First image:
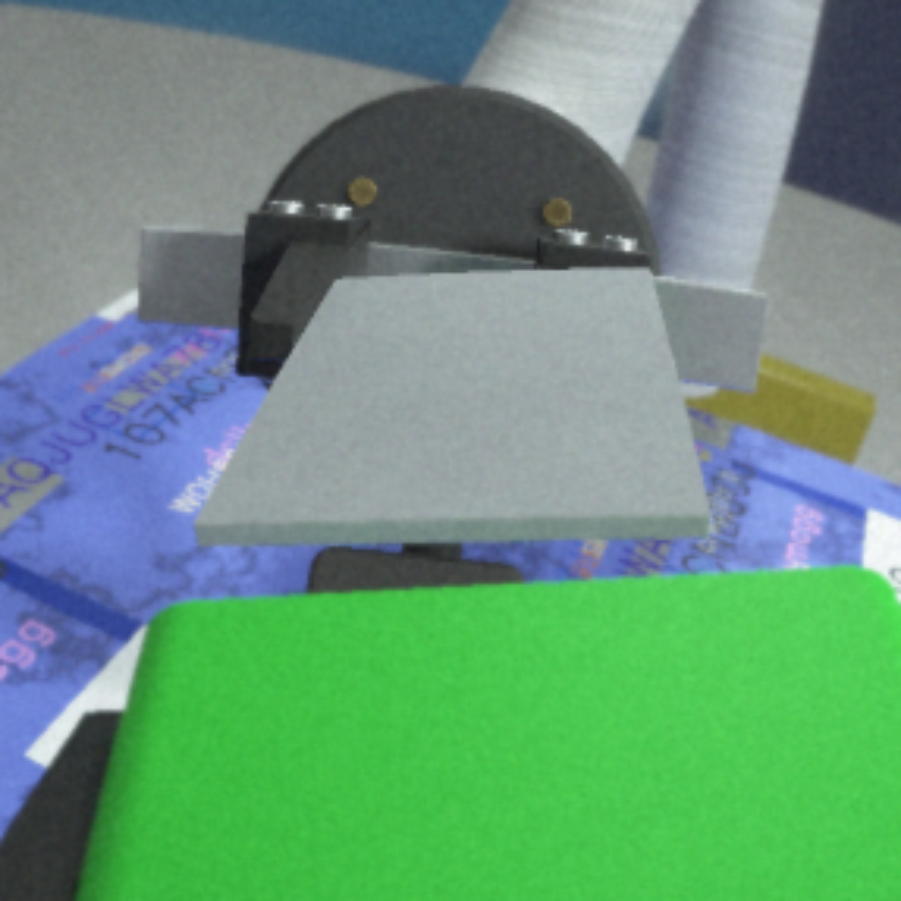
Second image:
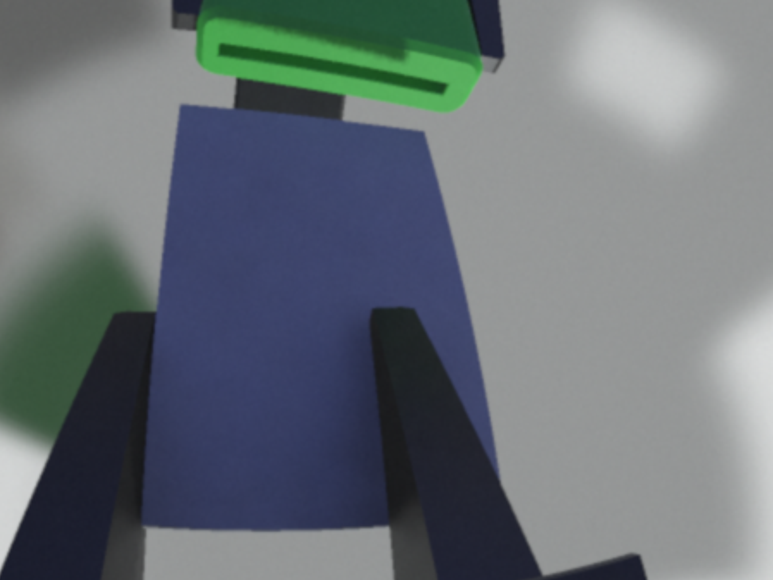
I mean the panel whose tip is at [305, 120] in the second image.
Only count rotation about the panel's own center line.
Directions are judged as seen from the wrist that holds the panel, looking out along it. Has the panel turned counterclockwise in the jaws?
No
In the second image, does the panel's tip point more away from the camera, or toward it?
Away
